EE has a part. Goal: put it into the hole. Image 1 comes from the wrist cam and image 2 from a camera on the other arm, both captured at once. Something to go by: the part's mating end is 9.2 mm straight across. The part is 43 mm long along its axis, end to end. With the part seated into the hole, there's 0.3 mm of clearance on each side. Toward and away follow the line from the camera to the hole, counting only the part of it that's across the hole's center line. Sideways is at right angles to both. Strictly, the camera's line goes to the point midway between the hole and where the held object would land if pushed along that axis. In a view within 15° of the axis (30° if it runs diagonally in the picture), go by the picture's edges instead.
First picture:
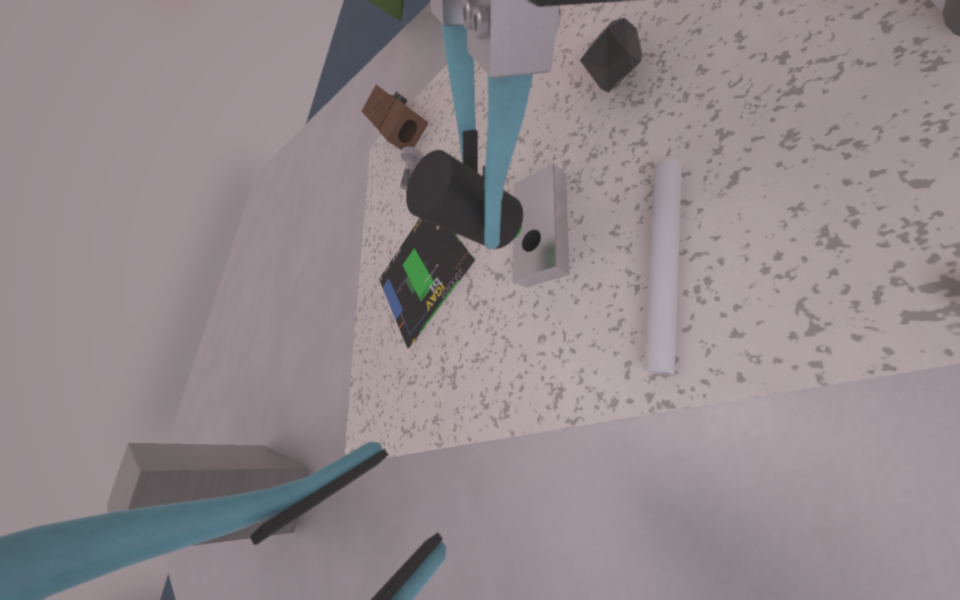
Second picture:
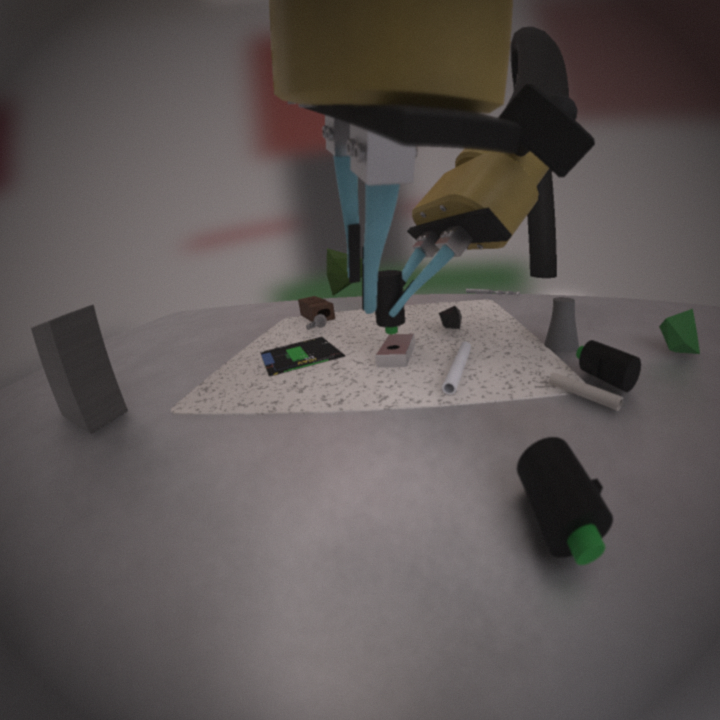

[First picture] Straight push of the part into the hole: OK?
Not yet. Swing the part's rear end 3 degrees up in the image and 5 degrees away from the camera, pivoting on its tip. Then push it straight in.
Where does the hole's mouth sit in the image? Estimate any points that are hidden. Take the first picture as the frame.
(531, 240)
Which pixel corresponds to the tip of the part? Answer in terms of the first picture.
(512, 228)
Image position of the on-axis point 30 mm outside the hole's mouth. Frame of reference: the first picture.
(480, 208)
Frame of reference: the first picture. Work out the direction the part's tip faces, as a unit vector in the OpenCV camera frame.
[0.67, 0.19, 0.72]
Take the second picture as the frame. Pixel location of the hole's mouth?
(393, 347)
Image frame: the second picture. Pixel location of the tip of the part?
(391, 332)
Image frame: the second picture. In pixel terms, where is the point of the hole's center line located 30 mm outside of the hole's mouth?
(388, 307)
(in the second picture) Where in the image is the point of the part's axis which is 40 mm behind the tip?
(386, 277)
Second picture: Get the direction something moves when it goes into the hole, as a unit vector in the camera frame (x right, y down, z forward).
[0.13, 0.93, 0.35]
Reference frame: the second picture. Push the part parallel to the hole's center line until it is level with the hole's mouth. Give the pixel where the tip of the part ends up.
(393, 347)
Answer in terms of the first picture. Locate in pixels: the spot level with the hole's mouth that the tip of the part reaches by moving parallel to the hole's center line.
(531, 240)
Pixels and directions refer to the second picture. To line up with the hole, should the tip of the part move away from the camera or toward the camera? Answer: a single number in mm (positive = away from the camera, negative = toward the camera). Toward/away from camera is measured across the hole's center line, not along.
-0.1
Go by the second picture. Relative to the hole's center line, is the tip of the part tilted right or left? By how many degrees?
Left, 1 degree
